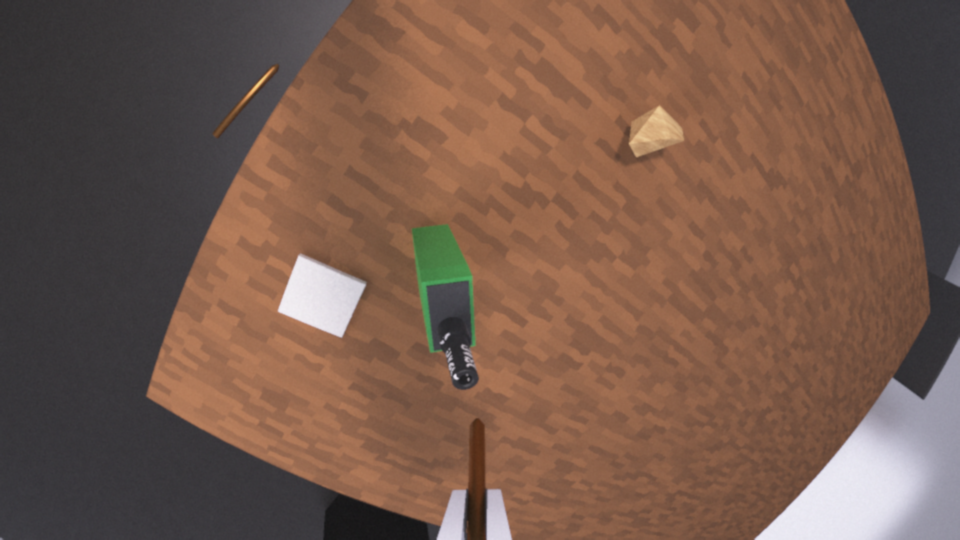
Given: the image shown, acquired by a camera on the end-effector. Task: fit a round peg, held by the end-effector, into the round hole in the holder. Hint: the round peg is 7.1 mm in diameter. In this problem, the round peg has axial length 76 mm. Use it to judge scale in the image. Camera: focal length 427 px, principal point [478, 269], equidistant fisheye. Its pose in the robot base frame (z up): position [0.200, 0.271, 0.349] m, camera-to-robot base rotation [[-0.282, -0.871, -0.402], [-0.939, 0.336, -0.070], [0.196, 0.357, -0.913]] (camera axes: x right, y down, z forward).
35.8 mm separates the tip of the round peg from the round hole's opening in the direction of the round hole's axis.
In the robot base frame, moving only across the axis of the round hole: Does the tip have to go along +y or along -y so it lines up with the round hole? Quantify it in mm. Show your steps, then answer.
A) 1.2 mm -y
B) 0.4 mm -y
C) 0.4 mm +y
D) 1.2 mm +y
Move right ≈ -0.5 mm, along [-0.10, -1.00, 0.02]
Move to the far side ≈ 7.9 mm, along [-0.99, 0.09, -0.12]
y: -0.5 × -1.0 + 7.9 × 0.09 = 1.2 mm
=> D

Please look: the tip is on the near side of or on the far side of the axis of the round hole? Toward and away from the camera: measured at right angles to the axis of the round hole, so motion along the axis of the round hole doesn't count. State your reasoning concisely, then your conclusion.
Tip at [477, 419], round hole at [465, 380]
Gap along the axis ≈ 35.8 mm
Pushed straight in, it lands at [463, 369]
Its miss has a component of 10.8 px to the near side
Scale that way ≈ 1.37 px/mm
Offset = 10.8 / 1.37 = 7.9 mm
=> Near side

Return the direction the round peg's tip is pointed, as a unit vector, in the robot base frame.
[0.07, -0.23, -0.97]

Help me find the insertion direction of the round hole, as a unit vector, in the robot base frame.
[0.11, -0.03, -0.99]

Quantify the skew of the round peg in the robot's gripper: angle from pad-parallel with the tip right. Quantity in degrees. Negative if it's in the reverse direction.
0

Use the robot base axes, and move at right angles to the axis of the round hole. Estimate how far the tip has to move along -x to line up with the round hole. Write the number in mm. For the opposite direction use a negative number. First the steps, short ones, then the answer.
Move right ≈ -0.5 mm, along [-0.10, -1.00, 0.02]
Move to the far side ≈ 7.9 mm, along [-0.99, 0.09, -0.12]
x: -0.5 × -0.1 + 7.9 × -0.99 = -7.8 mm
=> +7.8

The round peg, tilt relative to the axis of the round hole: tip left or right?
Right

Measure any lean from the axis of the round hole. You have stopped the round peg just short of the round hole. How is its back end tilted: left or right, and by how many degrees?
Left, 12°
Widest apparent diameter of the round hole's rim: 14 px
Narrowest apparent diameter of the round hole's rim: 10 px
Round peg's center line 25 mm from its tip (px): [477, 463]
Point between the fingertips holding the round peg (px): [477, 495]
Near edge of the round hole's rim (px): [464, 375]
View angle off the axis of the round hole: 44°
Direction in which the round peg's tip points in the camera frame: [0.00, -0.49, 0.87]
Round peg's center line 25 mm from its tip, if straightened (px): [489, 461]
